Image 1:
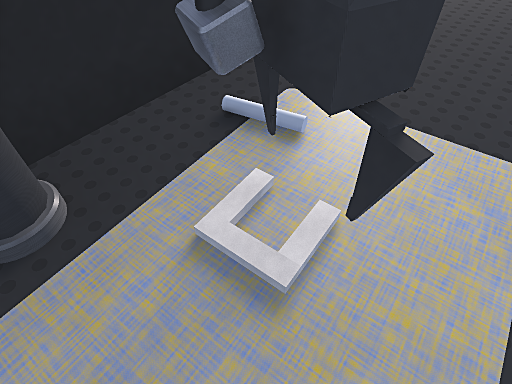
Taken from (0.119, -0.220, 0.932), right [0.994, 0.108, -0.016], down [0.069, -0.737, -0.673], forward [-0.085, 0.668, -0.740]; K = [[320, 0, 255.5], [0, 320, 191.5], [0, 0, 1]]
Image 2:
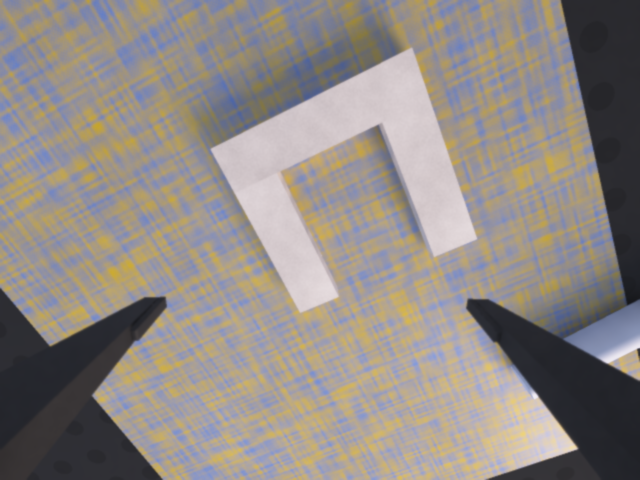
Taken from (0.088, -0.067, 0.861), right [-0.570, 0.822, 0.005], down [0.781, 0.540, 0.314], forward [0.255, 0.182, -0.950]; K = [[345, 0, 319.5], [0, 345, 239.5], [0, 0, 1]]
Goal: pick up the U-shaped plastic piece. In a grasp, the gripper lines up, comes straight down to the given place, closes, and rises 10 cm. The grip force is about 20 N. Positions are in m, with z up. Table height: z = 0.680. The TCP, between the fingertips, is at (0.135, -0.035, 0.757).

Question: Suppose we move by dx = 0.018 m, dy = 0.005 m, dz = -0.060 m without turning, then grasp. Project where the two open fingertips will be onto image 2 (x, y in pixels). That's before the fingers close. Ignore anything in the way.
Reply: (207, 276) and (402, 277)

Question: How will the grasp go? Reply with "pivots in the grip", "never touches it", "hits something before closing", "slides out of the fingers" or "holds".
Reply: never touches it
